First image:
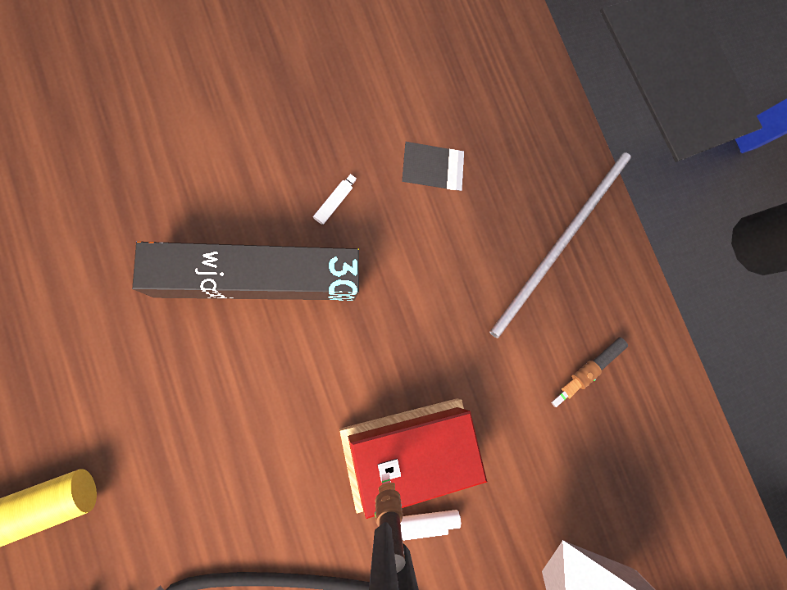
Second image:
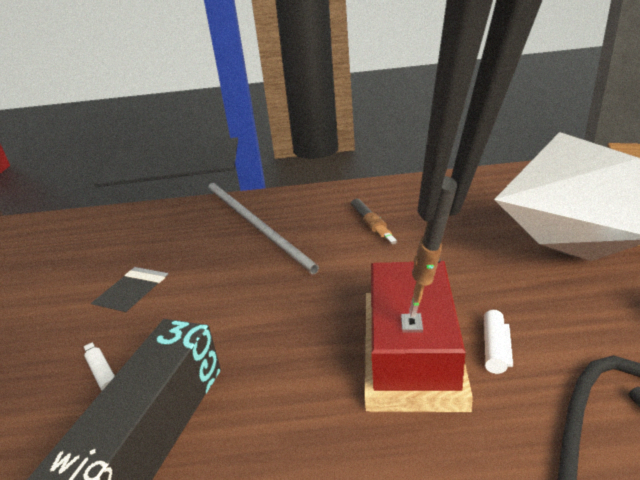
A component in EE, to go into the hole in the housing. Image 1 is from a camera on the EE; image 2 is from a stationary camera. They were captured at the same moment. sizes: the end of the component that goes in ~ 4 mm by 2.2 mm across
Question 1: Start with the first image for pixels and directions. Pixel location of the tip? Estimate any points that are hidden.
(386, 475)

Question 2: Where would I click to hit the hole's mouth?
(389, 470)

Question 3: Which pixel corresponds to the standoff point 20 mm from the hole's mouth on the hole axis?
(396, 481)

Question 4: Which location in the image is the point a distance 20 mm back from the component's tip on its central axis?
(387, 496)

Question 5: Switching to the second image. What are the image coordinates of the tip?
(412, 313)

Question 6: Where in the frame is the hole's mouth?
(411, 321)

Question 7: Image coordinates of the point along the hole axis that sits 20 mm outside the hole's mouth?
(412, 282)

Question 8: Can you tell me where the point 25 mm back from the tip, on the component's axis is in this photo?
(424, 269)

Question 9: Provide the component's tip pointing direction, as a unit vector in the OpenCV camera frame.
[-0.05, 0.76, 0.65]

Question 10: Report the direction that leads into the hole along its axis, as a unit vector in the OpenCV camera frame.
[0.09, 0.85, 0.51]

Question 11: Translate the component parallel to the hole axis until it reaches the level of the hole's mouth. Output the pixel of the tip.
(412, 325)

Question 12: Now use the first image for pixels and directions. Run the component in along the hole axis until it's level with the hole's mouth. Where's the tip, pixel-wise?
(383, 472)

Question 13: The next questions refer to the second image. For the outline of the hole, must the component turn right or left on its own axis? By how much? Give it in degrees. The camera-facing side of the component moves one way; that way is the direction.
Unclear from this view: somewhere between 20.0° left and 9.0° right. A closer look or another angle would help.

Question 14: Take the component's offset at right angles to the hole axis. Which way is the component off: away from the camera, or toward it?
toward

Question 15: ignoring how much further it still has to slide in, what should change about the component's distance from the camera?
make it farther

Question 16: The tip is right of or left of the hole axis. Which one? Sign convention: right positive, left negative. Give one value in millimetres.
0.2

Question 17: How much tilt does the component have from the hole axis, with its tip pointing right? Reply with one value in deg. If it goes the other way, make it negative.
-9.8

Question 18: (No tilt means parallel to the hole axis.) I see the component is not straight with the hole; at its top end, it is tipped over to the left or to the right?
It is tipped to the right.

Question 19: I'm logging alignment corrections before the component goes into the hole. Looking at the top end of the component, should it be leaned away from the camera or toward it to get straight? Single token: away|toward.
away

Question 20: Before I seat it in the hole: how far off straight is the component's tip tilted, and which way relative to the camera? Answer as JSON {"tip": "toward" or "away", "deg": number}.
{"tip": "away", "deg": 8.4}

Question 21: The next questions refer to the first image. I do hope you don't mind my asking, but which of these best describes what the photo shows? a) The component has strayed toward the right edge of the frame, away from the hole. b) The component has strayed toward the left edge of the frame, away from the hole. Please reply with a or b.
b

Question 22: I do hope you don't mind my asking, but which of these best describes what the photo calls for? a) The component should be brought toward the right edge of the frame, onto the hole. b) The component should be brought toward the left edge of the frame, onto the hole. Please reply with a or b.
a

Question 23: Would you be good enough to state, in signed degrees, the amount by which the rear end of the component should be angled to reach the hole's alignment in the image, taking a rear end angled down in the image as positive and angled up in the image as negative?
-10.9°

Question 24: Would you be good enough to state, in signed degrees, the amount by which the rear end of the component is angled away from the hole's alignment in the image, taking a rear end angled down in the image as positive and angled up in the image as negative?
+10.9°
